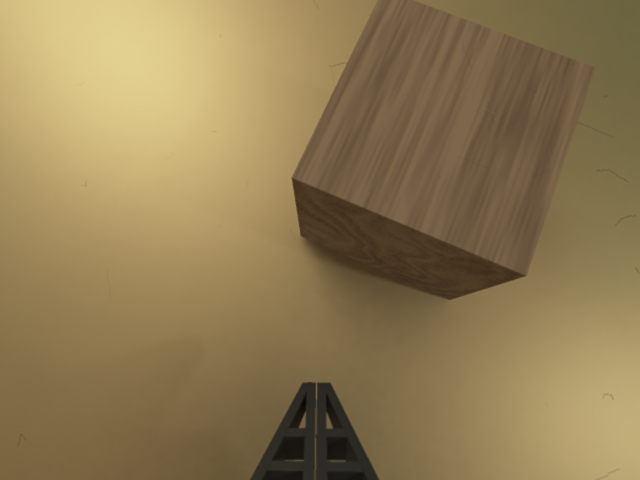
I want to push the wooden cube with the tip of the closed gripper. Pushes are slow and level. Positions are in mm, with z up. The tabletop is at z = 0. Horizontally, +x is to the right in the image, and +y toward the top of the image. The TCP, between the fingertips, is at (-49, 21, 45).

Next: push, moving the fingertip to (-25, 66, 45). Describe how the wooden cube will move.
It slides along with almost no turn.
